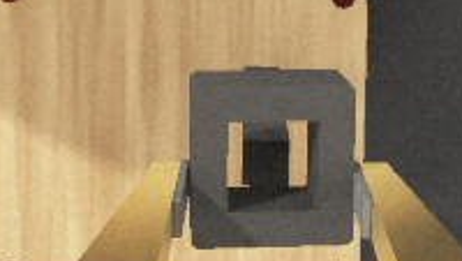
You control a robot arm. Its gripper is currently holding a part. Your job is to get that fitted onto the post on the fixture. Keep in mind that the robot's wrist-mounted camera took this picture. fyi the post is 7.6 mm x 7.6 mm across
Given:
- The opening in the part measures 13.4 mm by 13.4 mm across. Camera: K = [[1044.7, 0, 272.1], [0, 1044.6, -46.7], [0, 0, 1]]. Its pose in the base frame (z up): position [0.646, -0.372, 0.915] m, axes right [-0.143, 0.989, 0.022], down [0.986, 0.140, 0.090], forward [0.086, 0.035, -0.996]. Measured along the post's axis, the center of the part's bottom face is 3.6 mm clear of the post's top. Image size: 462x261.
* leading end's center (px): [265, 144]
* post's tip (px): [265, 163]
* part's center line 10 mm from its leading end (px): [271, 161]
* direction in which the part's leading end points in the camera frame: [-0.10, -0.07, 0.99]
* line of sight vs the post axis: 17°
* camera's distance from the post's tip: 17.3 cm
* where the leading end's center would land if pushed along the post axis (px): [264, 138]
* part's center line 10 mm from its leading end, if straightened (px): [266, 162]

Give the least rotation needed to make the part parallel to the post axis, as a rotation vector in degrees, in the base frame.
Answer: [4, 2, 0]

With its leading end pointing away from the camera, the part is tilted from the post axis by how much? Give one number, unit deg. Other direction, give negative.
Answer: 1

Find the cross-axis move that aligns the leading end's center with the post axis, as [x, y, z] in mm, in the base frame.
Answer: [4.0, 0.7, 0.0]

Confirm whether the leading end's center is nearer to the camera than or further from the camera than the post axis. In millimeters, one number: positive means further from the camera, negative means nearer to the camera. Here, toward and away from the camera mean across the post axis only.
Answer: -4.1

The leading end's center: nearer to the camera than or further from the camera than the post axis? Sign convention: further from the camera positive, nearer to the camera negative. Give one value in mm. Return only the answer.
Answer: -4.1

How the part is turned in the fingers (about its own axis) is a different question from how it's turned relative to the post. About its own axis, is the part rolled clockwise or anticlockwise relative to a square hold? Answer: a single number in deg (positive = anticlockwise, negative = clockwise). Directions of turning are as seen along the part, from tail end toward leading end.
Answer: 0

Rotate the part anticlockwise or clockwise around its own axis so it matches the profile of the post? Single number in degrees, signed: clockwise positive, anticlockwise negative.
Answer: 1

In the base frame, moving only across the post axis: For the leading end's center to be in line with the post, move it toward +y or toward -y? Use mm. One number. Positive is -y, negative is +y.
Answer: -0.7
